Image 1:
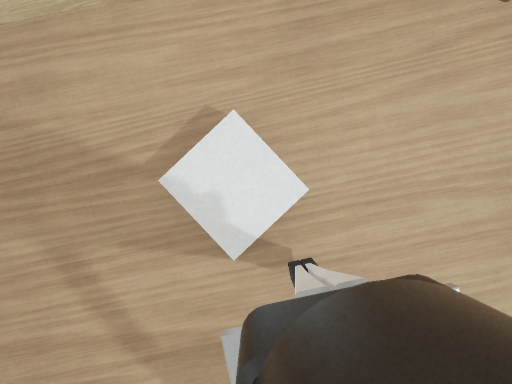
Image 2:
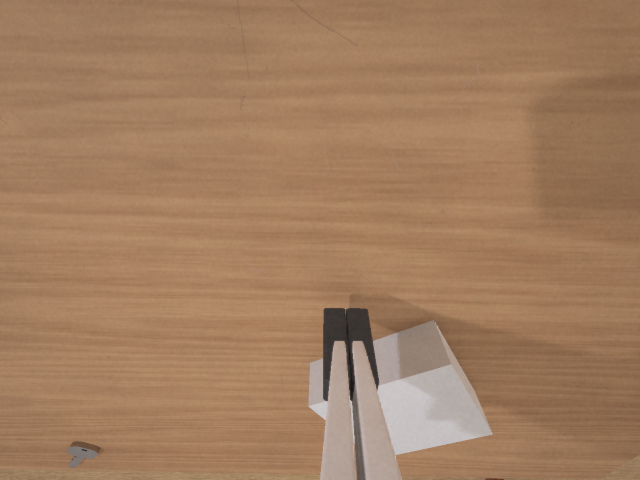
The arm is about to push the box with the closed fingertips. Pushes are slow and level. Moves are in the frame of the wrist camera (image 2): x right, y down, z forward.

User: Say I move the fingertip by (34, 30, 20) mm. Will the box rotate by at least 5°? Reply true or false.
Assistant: true
